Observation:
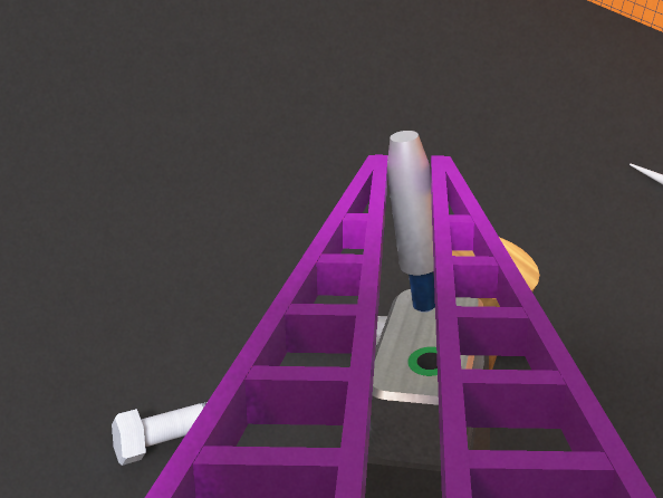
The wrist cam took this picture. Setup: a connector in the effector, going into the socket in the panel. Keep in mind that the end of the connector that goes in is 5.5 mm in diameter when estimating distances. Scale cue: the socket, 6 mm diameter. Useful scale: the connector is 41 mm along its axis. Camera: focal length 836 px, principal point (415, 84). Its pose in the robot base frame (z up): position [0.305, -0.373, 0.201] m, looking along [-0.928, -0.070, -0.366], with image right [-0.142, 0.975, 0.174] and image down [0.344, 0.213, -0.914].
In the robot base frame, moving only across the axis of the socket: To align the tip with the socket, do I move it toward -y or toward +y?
+y
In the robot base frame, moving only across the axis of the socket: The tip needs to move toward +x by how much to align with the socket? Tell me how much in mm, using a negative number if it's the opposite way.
0.9
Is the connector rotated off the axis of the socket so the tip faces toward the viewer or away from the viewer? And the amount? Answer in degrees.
0°
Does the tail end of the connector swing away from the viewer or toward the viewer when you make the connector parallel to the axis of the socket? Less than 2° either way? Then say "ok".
ok
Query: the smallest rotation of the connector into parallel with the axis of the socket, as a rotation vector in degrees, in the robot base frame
[-4, -1, 0]
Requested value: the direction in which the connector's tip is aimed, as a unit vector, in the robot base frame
[-0.01, 0.28, -0.96]
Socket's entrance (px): (430, 361)
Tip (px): (425, 307)
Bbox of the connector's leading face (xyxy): [416, 301, 434, 312]
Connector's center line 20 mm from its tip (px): (415, 226)
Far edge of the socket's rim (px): (429, 352)
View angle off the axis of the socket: 52°
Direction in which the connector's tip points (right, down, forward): [0.11, 0.94, 0.34]
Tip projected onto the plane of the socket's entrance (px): (427, 358)
